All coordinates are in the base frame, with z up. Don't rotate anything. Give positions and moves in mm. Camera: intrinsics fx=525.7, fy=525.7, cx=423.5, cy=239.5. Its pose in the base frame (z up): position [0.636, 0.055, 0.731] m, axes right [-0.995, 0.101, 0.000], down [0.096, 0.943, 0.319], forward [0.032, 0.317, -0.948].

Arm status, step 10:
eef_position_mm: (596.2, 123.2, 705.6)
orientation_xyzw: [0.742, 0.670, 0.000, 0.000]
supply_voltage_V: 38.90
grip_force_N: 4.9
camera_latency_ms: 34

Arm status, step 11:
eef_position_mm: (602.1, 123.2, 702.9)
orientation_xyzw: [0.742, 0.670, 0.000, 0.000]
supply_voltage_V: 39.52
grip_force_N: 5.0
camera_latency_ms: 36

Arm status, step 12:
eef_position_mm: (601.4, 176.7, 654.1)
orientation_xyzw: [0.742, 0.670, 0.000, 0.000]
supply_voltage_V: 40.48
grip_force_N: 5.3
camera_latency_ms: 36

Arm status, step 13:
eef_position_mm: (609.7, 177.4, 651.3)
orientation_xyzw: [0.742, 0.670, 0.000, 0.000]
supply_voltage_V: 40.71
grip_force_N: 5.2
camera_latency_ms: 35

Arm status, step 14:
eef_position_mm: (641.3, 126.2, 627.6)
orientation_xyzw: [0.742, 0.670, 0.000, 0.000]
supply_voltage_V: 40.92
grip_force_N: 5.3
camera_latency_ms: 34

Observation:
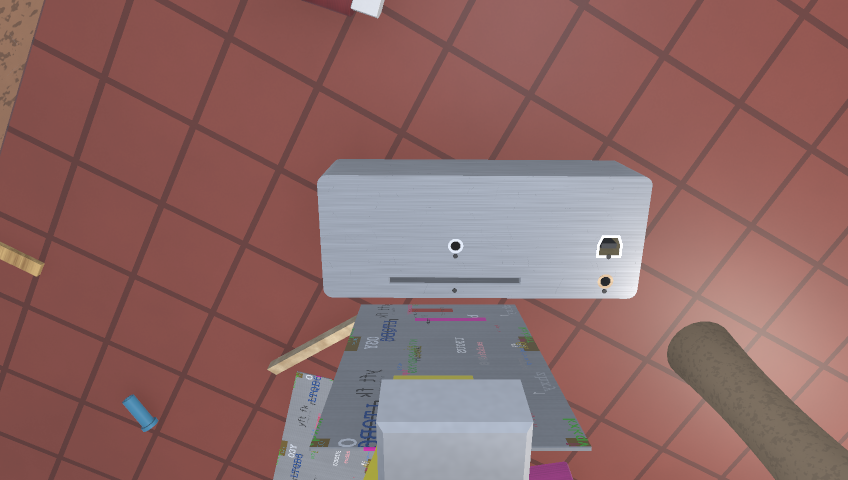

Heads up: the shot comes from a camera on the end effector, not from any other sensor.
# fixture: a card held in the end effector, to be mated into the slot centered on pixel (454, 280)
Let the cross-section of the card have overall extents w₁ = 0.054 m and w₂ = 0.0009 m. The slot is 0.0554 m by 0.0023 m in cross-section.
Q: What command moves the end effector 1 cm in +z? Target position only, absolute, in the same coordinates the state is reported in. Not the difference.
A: (641.3, 126.2, 637.6)
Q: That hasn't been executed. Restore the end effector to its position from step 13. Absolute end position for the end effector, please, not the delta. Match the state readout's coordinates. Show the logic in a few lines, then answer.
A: Now at (641.3, 126.2, 627.6)
Move by (-31.6, 51.2, 23.7)
x: 641.3 - 31.6 = 609.7
y: 126.2 + 51.2 = 177.4
z: 627.6 + 23.7 = 651.3
Answer: (609.7, 177.4, 651.3)
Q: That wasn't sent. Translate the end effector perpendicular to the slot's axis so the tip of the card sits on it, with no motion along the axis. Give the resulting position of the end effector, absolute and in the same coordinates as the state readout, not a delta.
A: (633.9, 134.2, 627.6)
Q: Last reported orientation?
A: [0.742, 0.670, 0.000, 0.000]
